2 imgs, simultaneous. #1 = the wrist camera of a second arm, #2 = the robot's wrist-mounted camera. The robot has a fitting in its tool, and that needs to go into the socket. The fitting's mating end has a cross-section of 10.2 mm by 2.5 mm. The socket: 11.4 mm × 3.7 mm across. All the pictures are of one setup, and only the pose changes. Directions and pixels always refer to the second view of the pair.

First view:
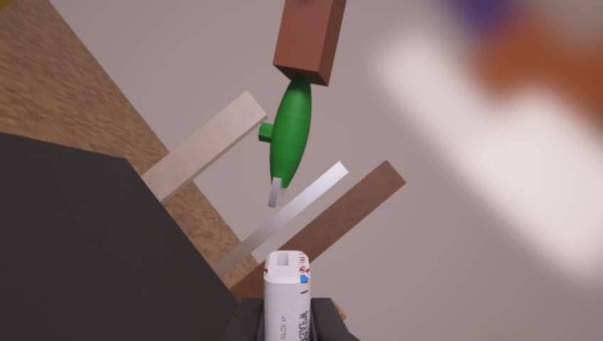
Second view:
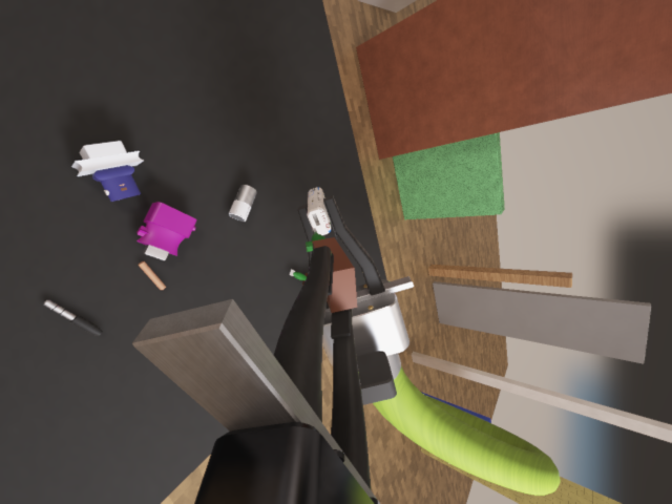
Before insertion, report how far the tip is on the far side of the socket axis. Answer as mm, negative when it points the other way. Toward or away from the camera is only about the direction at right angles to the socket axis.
+3

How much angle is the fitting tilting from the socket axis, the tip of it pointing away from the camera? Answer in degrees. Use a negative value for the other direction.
+9

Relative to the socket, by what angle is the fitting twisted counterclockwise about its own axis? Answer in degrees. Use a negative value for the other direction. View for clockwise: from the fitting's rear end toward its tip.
-14

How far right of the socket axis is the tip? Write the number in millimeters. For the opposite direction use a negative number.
-2

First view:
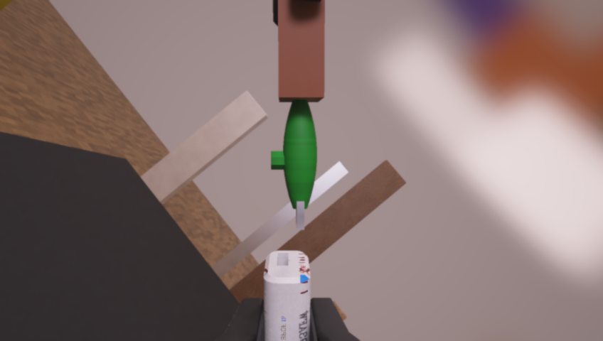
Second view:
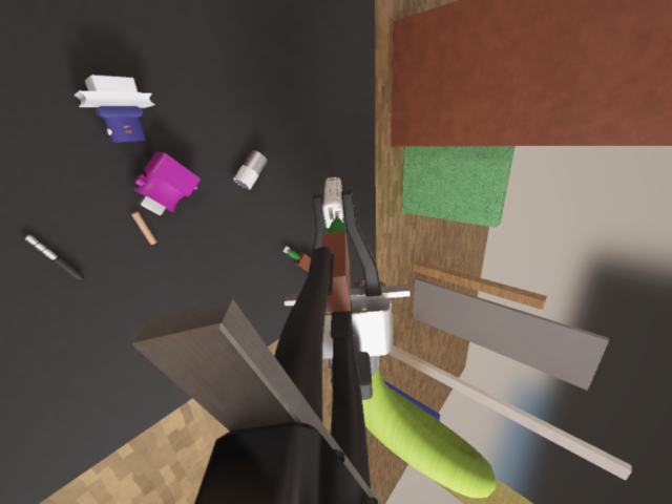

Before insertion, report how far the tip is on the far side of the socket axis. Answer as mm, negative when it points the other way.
-4

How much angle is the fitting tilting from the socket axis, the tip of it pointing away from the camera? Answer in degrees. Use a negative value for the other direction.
+3

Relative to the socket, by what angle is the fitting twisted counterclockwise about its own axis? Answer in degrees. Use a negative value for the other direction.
+1

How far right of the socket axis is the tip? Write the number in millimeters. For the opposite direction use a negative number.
+5

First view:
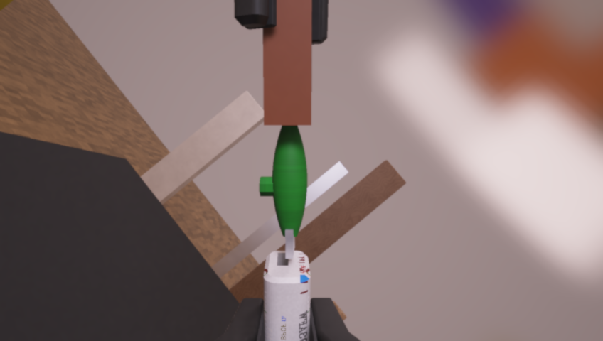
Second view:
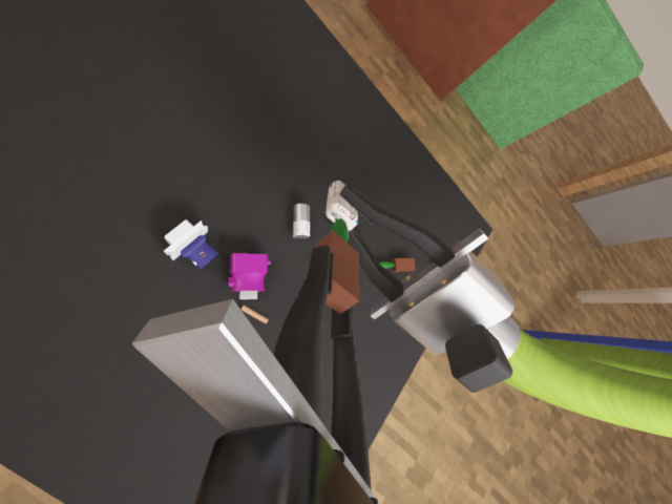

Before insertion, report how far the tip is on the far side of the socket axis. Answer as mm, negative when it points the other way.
-1

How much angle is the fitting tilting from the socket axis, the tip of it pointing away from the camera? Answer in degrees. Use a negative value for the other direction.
+1

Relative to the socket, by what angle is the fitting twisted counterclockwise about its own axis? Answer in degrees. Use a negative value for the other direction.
-4

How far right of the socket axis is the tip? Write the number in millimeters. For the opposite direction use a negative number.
+3

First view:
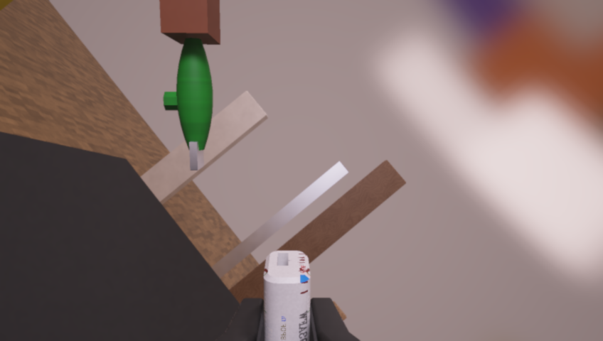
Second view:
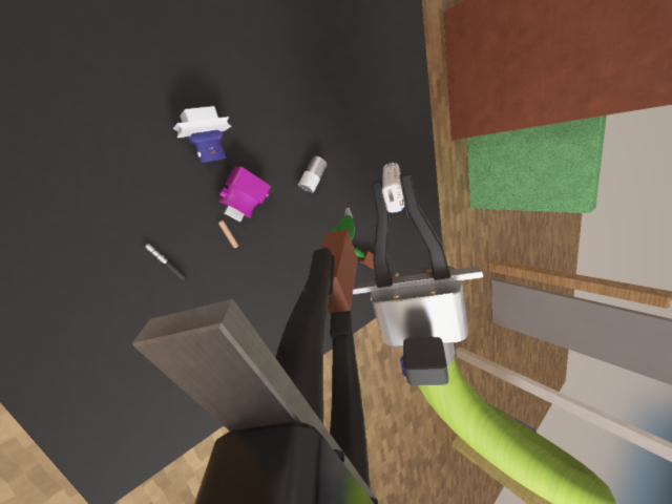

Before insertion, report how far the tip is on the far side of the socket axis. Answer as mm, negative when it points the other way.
+4

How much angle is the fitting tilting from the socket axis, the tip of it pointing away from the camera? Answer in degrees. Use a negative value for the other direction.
0

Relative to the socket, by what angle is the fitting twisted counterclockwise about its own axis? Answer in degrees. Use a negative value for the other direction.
0

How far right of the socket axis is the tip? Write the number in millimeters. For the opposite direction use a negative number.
-30
